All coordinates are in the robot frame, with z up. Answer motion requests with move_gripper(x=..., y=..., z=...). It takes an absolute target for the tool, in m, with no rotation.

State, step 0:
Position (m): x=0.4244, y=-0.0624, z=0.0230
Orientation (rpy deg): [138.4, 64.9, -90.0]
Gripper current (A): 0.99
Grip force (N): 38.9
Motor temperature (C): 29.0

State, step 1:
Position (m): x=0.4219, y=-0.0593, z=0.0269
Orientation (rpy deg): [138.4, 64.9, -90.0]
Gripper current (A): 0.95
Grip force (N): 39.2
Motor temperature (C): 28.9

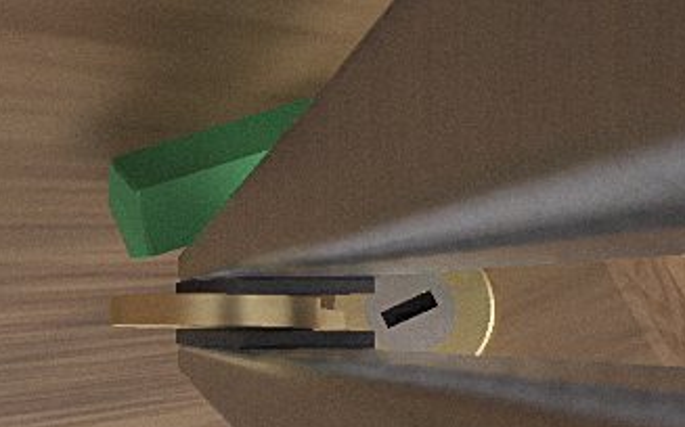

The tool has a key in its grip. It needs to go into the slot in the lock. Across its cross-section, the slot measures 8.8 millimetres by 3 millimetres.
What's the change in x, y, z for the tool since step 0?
x=-0.0025, y=0.0031, z=0.0039
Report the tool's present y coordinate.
-0.0593
